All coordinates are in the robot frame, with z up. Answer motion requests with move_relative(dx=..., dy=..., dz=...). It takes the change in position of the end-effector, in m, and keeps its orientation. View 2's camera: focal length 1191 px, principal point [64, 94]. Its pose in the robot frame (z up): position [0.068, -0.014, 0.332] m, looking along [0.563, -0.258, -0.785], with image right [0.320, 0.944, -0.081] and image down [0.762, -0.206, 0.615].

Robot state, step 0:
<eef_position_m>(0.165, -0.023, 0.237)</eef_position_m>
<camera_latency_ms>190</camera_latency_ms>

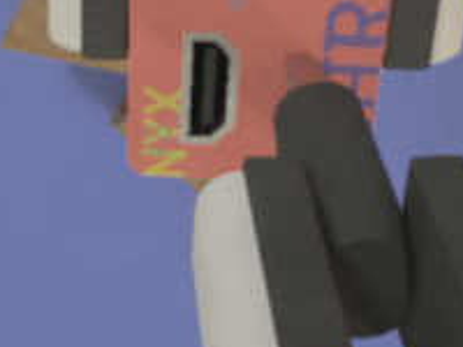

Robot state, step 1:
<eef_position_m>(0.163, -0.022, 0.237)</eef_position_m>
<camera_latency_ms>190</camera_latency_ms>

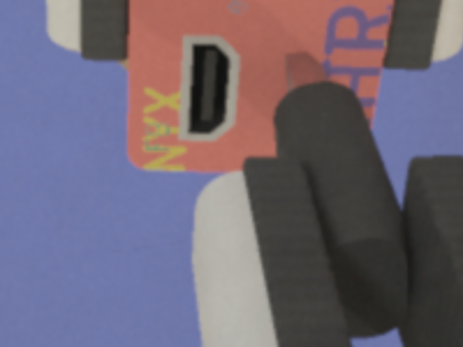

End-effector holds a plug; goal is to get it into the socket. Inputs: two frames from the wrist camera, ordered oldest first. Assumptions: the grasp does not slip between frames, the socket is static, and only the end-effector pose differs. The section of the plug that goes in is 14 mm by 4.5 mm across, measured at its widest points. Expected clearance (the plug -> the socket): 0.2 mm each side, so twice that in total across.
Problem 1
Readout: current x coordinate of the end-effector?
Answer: 0.163
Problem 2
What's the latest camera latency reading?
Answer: 190 ms
